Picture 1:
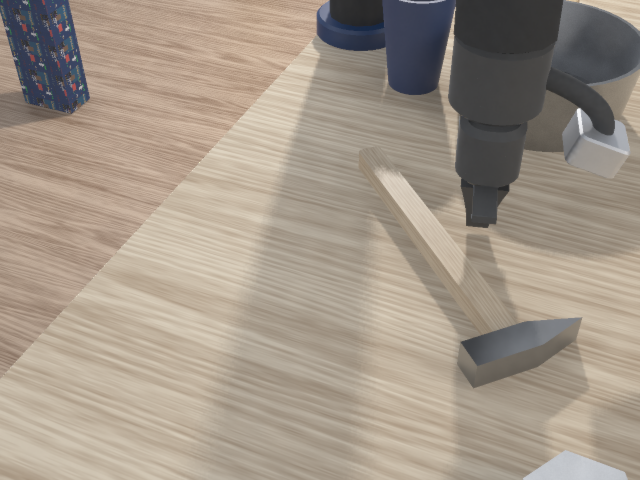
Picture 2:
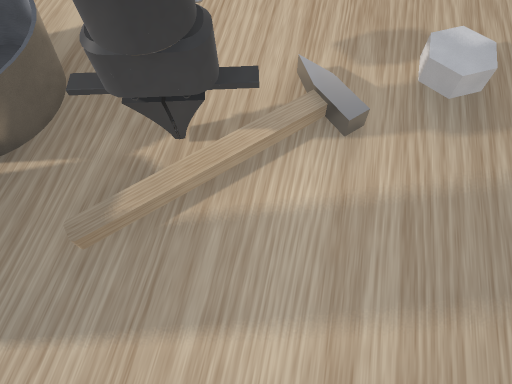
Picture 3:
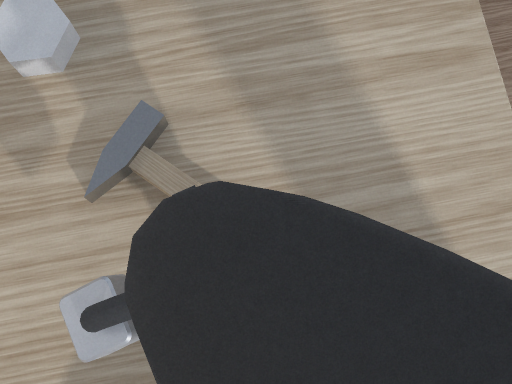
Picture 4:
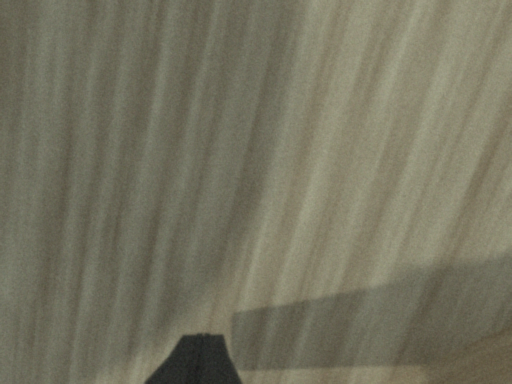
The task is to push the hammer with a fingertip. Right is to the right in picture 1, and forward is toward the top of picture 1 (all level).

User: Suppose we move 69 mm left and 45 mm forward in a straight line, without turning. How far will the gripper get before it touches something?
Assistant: About 34 mm
